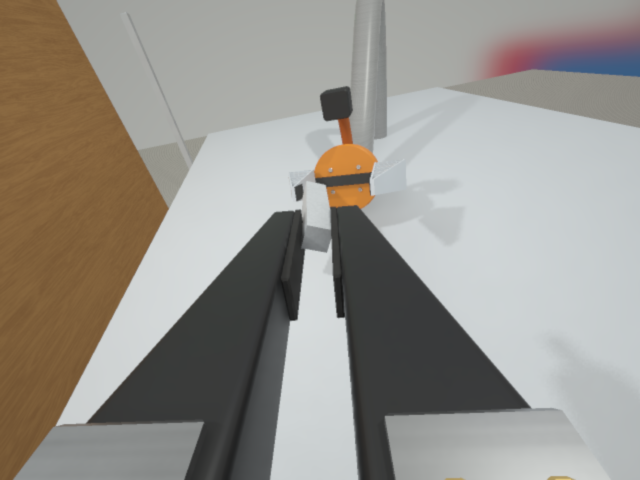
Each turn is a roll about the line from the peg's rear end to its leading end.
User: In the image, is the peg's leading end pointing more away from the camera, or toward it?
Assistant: away
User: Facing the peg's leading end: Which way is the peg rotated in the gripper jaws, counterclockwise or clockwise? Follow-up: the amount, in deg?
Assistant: 19° counterclockwise
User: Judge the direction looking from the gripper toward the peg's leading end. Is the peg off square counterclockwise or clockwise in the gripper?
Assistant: clockwise
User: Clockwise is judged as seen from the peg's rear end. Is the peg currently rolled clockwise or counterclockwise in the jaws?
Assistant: clockwise
